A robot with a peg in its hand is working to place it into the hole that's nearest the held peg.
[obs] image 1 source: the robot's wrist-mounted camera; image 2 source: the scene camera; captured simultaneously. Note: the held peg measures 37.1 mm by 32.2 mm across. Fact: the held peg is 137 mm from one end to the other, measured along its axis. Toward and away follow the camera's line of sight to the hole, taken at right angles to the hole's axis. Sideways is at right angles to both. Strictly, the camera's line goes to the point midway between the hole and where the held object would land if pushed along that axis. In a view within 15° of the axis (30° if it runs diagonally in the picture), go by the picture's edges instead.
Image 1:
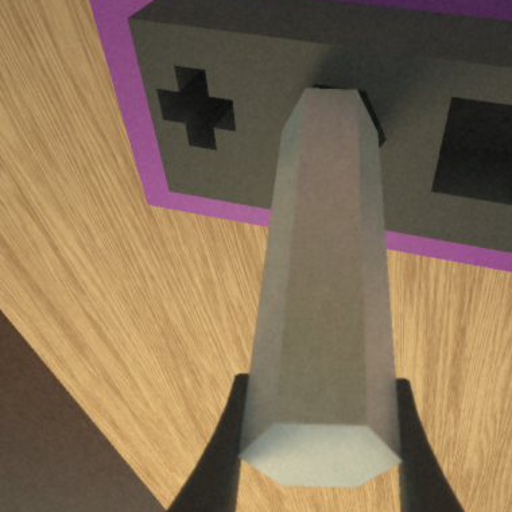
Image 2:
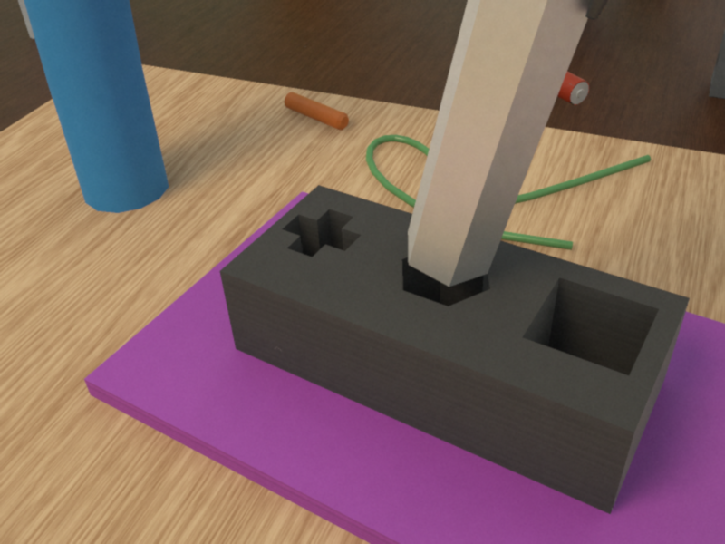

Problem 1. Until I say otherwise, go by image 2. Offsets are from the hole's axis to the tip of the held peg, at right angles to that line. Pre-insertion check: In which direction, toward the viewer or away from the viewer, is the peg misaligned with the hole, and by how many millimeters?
Away from the viewer, 4 mm
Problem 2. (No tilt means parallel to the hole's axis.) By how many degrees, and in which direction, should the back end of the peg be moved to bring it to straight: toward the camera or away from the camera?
8°, away from the camera
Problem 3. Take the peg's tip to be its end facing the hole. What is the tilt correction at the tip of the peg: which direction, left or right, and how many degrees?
Right, 11°
